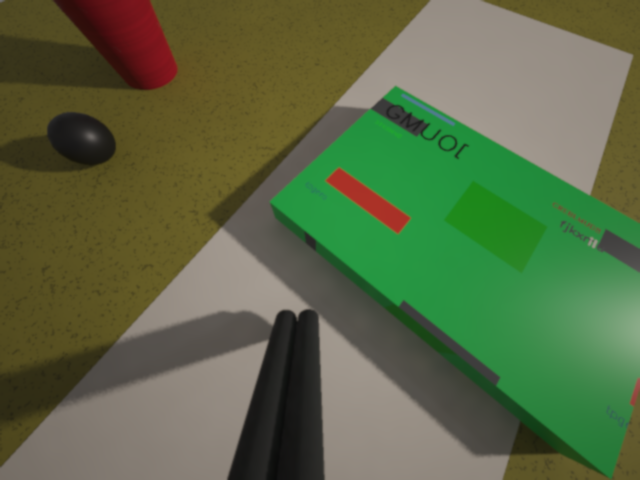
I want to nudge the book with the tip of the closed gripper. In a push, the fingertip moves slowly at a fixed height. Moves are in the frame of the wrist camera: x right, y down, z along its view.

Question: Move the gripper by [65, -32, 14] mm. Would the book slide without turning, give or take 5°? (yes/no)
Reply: yes
